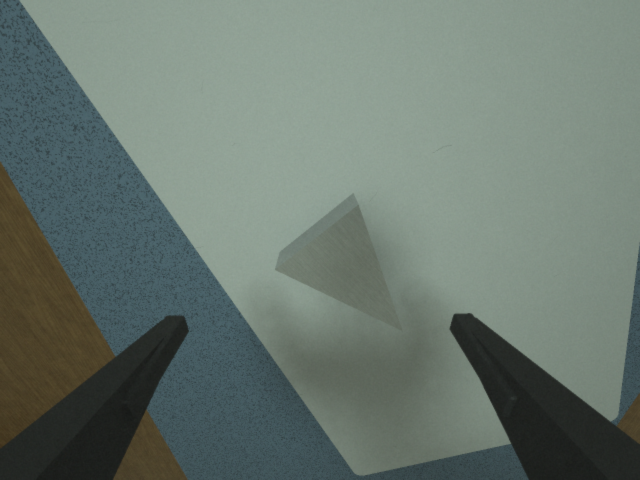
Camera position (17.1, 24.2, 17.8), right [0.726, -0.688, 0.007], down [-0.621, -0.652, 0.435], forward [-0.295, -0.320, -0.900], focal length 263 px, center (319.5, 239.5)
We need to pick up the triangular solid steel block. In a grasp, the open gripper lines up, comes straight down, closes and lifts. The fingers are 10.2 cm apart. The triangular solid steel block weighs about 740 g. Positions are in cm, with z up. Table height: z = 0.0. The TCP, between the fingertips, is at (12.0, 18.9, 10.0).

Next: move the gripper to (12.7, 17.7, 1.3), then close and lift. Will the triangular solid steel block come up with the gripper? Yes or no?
No
